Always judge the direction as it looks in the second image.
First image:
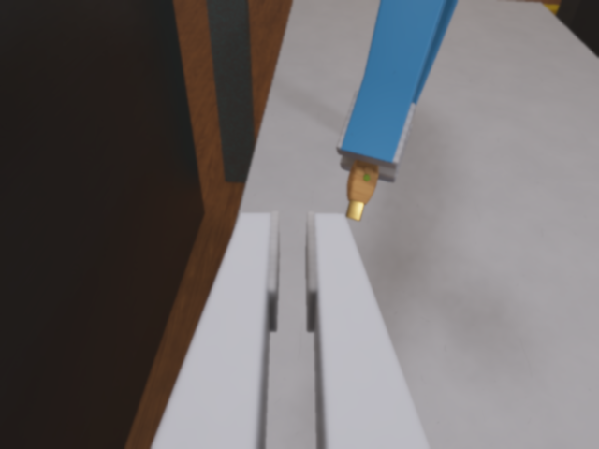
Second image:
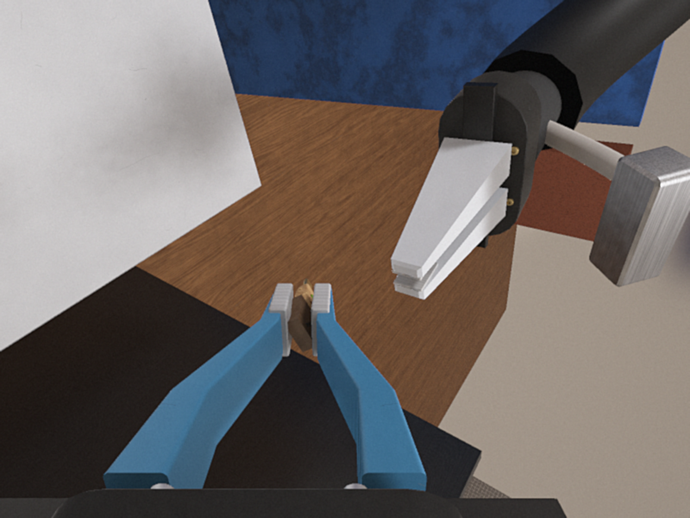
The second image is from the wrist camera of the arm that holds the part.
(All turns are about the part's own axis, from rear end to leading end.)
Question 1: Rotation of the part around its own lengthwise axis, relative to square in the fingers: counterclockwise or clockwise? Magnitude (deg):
27° counterclockwise
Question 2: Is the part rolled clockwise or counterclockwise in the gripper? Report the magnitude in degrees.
27° counterclockwise
